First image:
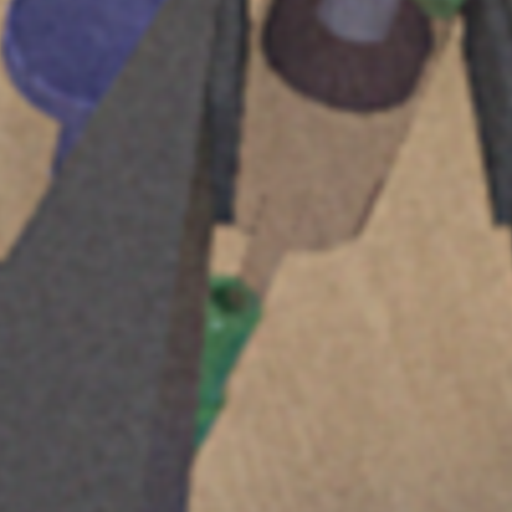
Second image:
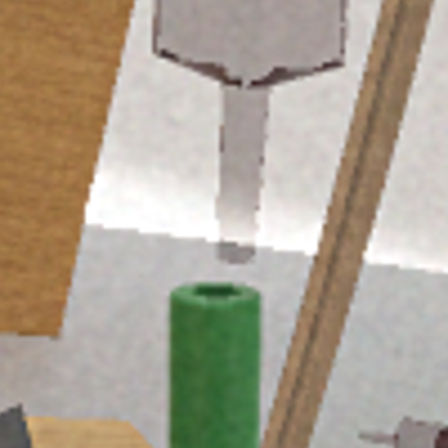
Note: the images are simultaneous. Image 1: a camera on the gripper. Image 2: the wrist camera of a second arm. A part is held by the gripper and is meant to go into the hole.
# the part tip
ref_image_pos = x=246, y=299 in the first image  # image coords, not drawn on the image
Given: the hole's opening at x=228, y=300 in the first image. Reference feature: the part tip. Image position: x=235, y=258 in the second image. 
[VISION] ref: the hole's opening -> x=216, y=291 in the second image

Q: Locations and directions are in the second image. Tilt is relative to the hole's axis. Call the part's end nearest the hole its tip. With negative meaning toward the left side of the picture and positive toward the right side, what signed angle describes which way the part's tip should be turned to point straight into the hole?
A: +3°
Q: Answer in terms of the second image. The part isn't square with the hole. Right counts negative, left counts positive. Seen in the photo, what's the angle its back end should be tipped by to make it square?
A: 3°
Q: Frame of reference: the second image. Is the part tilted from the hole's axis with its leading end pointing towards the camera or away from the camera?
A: Away
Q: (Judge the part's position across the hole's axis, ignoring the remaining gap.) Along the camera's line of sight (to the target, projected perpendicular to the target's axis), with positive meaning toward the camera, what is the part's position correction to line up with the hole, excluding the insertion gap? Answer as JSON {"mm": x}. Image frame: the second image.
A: {"mm": 1.8}
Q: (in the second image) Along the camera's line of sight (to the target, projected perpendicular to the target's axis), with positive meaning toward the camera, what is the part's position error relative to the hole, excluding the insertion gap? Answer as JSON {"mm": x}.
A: {"mm": -1.8}
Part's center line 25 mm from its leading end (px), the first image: x=292, y=181
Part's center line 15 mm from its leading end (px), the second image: x=243, y=132
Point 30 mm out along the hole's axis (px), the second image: x=218, y=32
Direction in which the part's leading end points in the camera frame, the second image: [-0.05, 0.94, 0.35]
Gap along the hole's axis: 3.6 mm
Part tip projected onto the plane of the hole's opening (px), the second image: x=234, y=288
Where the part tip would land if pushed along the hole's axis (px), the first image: x=238, y=314
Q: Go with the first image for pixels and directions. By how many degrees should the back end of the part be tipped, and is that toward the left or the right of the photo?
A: 4°, toward the right.
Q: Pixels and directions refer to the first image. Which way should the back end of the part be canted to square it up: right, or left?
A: It should be canted right.
